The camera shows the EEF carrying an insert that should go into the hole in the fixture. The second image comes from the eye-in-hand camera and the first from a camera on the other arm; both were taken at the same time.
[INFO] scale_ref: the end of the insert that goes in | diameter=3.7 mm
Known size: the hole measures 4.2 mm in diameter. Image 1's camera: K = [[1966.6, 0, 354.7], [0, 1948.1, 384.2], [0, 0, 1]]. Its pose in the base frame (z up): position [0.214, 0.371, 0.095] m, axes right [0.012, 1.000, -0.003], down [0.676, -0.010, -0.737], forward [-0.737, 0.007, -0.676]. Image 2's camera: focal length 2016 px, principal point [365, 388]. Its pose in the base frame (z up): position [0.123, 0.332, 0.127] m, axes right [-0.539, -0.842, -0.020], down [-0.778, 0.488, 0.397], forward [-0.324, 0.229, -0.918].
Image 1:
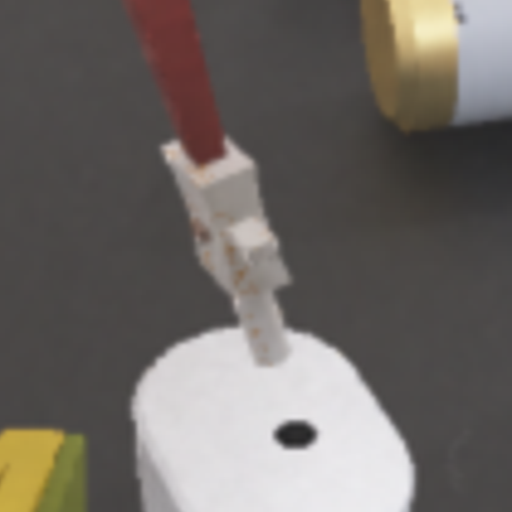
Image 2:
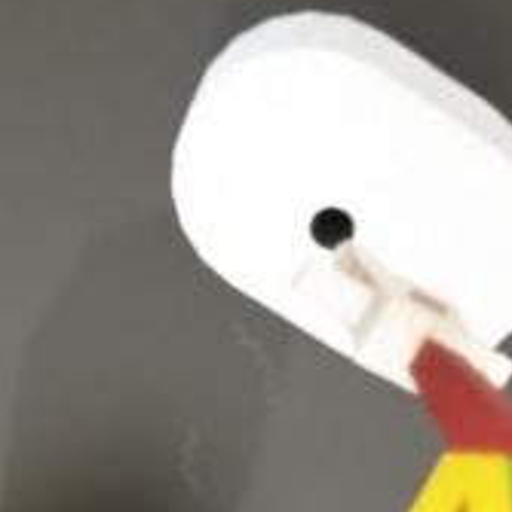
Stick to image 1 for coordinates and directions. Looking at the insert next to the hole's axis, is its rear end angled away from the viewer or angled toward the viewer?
Away

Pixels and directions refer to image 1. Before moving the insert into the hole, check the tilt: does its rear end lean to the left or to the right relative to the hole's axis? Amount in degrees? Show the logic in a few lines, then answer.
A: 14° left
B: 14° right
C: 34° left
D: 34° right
Tip at [272, 357]
30 mm back along its center line: [176, 64]
If it were straight, that would be at [261, 85]
The difference has a component of 85.9 px to the left
At about 12.08 px/mm, that's 85.9 / 12.08 = 7.1 mm
Its rear end leans asin(7.1 / 30) = 14° that way, so its tip points to the right
=> A

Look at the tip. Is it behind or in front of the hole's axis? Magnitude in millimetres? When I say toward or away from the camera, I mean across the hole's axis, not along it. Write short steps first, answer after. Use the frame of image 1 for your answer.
Image 1: tip at [272, 357], hole at [296, 434]
Image 2: tip at [352, 260], hole at [332, 228]
Let g be the gap along the axis, d the offset away from image 1's camera, and s the offset to the right in image 1
s ≈ -1.9 mm
In image 1 it looks 7.2 mm out along the axis: 0.72 g + 0.69 d = 7.2
In image 2 it looks 1.9 mm across the axis (right is positive): 0.66 d - 0.75 s = 1.9
Solving: g = 9.3 mm, d = 0.7 mm
=> Behind, 0.7 mm

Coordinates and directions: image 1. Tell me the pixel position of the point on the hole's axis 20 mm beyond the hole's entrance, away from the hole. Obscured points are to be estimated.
[290, 272]

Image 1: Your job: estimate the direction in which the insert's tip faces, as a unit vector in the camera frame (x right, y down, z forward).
[0.25, 0.82, 0.51]

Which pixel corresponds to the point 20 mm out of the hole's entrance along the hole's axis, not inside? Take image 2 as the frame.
[323, 314]

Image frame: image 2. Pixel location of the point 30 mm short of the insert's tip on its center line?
[477, 413]

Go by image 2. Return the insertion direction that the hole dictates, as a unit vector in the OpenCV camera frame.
[0.02, -0.40, 0.92]

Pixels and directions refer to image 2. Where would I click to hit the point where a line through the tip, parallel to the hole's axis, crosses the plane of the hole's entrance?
[355, 222]

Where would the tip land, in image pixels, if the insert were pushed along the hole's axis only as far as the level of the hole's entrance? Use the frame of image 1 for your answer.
[275, 430]
